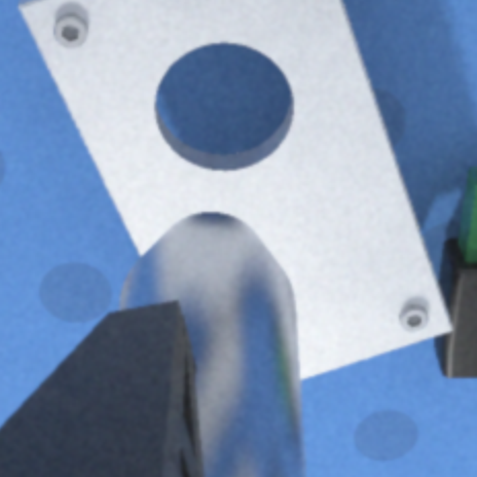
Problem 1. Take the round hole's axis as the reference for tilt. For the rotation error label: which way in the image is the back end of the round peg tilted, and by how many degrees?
Left, 2.5°

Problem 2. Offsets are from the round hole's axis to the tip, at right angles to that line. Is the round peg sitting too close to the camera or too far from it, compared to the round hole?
Too far

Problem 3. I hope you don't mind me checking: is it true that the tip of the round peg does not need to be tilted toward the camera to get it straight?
No

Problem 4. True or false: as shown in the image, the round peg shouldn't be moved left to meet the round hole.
True

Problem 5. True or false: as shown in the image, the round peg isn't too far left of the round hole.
False

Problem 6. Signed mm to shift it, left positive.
-2.7 mm
